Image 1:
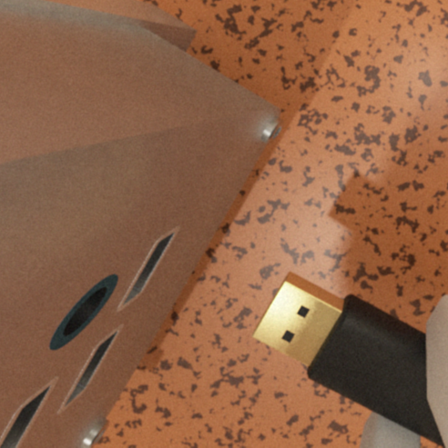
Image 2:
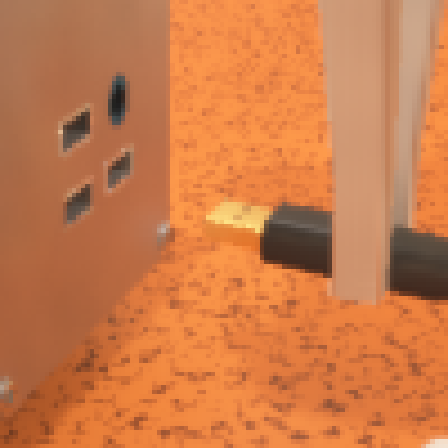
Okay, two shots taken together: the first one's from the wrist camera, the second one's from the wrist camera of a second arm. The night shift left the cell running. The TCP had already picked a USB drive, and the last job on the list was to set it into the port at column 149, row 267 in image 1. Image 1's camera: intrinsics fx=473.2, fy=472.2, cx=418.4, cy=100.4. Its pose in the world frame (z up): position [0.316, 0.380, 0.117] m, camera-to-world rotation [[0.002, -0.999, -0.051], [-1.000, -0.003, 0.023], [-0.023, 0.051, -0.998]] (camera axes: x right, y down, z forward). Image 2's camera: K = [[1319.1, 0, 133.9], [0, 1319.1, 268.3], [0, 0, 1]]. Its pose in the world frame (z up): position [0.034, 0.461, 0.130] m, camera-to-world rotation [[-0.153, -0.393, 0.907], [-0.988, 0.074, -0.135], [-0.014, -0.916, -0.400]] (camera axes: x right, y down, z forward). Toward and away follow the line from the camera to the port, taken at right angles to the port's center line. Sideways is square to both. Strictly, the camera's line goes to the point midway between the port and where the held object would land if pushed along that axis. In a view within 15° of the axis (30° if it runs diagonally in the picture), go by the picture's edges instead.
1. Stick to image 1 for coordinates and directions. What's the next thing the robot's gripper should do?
Swing the USB drive's back end 3° toward the bottom of the picture and 4° to the near side, pivoting on its tip. Shift the USB drive 4.8 mm toward the bottom of the picture and 6.6 mm to the near side. Then slide it straight in.
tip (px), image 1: (270, 302)
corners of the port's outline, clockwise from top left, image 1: (159, 241), (175, 230), (140, 292), (121, 306)
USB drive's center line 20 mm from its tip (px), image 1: (365, 352)
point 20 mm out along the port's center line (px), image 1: (253, 329)
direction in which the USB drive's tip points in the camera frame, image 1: [-0.86, -0.51, -0.10]
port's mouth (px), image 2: (119, 169)
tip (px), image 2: (213, 218)
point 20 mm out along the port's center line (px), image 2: (213, 181)
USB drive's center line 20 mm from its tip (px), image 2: (309, 240)
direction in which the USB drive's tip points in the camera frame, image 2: [-0.92, -0.22, 0.31]
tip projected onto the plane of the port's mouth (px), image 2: (121, 206)
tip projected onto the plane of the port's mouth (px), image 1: (177, 247)
